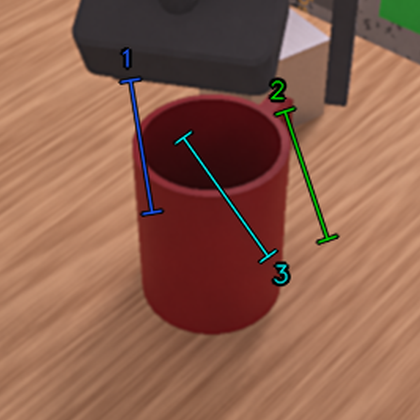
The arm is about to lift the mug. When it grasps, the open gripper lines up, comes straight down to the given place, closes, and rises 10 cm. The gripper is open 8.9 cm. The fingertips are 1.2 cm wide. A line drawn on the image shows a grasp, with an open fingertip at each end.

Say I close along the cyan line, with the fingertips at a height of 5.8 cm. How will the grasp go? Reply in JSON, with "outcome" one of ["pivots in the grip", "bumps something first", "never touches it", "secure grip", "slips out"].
{"outcome": "secure grip"}
